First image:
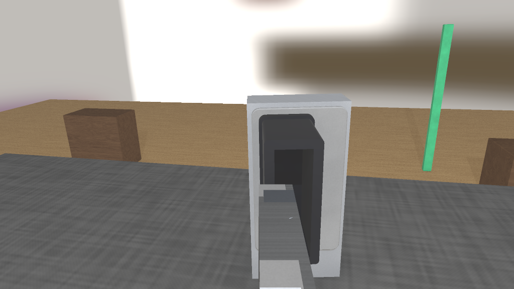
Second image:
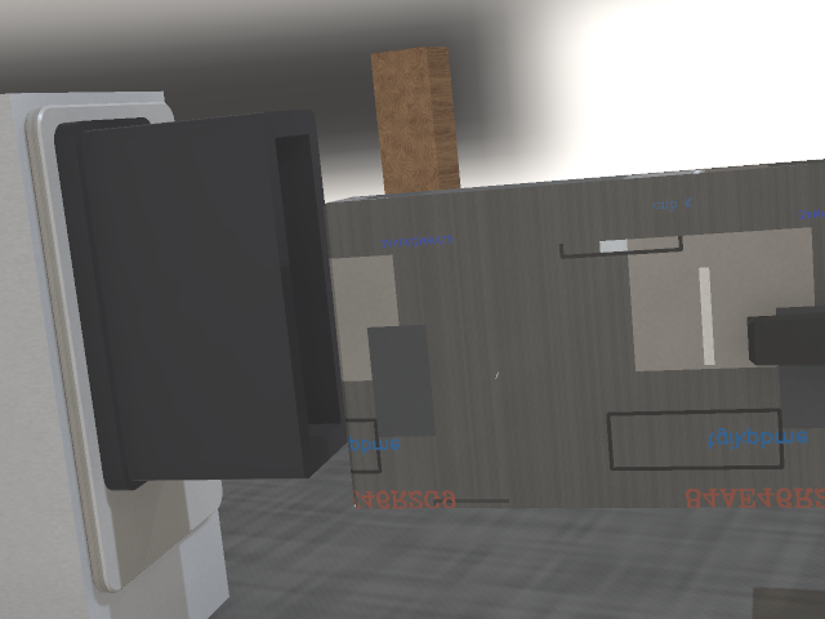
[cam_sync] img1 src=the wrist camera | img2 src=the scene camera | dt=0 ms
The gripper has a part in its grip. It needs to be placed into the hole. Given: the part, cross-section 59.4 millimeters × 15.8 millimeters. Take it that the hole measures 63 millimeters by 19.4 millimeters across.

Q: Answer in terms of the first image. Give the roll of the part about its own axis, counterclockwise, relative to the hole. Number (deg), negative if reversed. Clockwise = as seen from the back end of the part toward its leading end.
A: -1
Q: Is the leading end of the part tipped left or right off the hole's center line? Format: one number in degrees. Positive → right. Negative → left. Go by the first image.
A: 0
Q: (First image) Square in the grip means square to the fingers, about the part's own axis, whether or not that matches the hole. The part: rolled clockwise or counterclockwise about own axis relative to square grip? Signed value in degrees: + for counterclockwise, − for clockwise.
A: 0
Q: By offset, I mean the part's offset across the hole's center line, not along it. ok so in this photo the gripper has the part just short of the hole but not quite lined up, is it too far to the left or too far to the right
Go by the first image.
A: too far to the left
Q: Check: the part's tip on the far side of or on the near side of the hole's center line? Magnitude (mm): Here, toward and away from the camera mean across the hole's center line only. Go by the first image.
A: 9.6 mm to the far side
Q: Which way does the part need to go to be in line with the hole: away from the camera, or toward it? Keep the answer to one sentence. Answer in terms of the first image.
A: It needs to go toward the camera.
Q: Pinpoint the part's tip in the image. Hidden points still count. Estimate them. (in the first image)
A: (274, 237)
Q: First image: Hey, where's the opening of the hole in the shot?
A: (293, 206)
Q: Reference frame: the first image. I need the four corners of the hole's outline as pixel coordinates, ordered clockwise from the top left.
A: (274, 149), (313, 148), (310, 256), (274, 257)
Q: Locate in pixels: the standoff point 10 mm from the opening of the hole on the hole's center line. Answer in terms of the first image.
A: (295, 216)
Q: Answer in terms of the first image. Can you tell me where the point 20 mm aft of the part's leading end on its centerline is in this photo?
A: (276, 263)
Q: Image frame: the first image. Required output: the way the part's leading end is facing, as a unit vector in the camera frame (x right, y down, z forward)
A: [0.00, -0.32, 0.95]
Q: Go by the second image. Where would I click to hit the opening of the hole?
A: (310, 289)
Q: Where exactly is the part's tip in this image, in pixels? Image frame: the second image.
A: (350, 350)
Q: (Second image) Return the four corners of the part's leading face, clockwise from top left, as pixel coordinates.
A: (323, 205), (347, 199), (375, 483), (354, 505)
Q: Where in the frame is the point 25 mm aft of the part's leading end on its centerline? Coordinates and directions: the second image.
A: (474, 345)
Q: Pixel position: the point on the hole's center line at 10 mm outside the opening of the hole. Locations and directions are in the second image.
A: (355, 286)
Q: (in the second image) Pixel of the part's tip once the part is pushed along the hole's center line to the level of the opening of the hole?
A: (298, 353)
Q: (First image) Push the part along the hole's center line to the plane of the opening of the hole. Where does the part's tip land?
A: (273, 225)
